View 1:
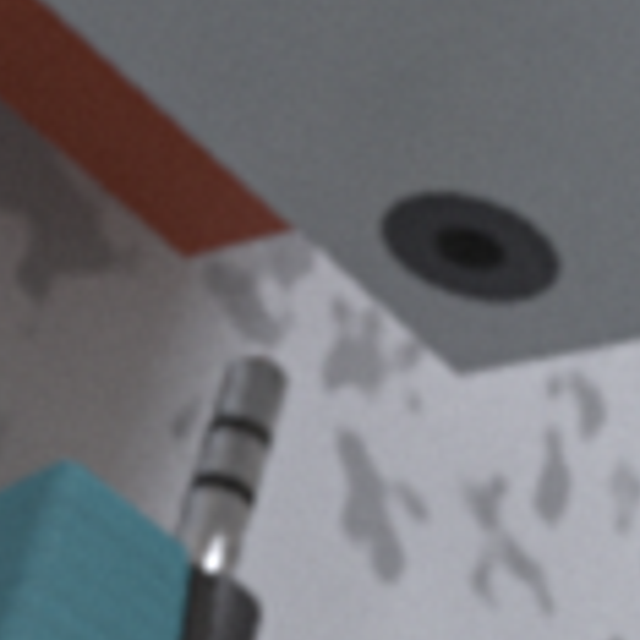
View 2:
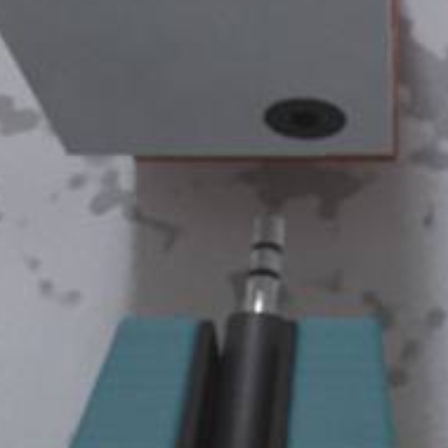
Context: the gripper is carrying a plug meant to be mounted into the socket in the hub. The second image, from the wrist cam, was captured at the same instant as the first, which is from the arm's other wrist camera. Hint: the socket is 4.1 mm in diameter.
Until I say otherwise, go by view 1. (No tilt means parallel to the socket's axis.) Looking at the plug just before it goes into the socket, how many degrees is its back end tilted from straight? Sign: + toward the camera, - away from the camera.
+4.9°
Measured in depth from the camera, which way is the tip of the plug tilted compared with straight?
Away from the camera
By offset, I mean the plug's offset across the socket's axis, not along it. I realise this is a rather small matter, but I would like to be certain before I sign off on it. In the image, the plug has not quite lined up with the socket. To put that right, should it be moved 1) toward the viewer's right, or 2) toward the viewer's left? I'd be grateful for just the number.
1
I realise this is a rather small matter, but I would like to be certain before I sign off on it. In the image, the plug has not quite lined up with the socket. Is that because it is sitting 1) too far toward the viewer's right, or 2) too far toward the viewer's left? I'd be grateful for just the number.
2
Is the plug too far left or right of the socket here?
left
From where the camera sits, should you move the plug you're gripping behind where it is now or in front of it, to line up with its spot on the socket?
In front
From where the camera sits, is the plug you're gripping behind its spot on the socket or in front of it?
Behind
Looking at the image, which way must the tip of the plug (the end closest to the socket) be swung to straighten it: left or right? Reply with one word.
right
